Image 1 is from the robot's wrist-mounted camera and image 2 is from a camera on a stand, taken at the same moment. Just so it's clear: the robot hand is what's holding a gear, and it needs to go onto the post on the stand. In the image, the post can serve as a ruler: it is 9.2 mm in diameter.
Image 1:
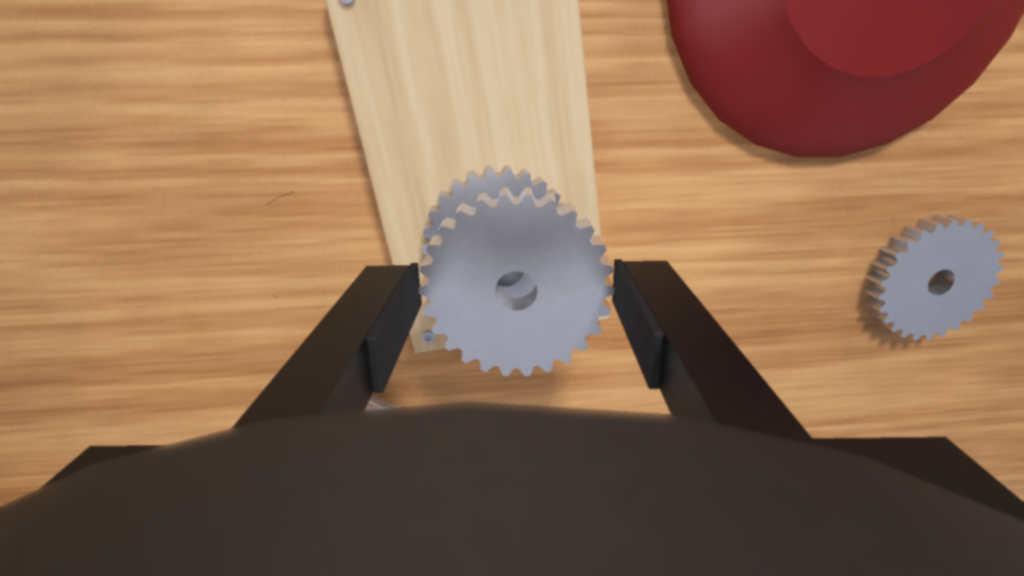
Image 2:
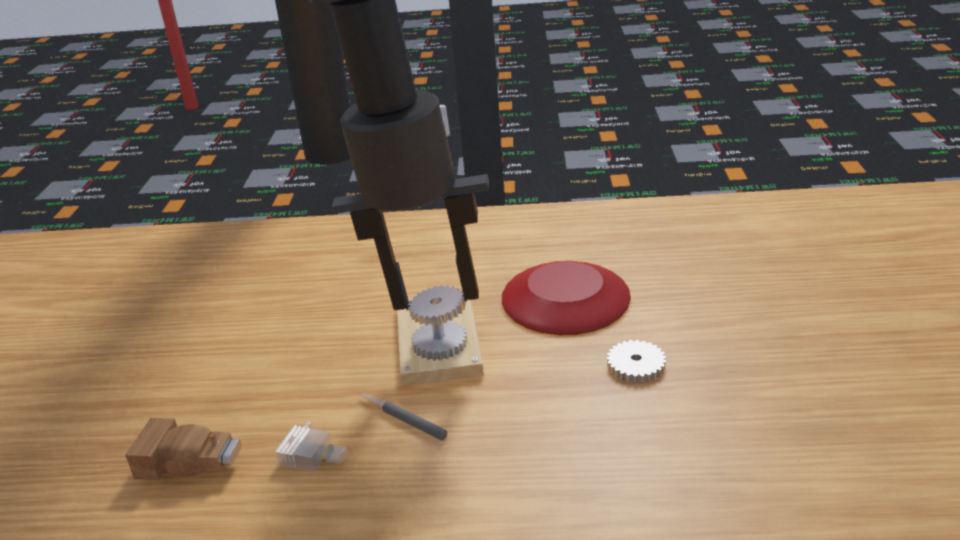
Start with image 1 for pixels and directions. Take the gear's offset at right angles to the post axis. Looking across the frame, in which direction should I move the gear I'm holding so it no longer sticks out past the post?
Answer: To the left.

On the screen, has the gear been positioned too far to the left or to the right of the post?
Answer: It has been positioned too far to the right.

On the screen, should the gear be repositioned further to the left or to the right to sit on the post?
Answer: It should be repositioned further to the left.

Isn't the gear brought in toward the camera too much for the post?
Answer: No

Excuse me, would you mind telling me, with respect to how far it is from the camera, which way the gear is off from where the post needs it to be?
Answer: Too far from the camera

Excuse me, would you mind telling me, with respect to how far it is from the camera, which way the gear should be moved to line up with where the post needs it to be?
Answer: Nearer the camera

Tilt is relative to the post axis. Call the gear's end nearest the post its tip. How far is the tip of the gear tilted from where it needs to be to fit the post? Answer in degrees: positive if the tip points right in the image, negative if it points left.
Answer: +5.9°

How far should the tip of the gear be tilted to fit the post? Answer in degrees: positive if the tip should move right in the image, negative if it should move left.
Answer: -5.9°
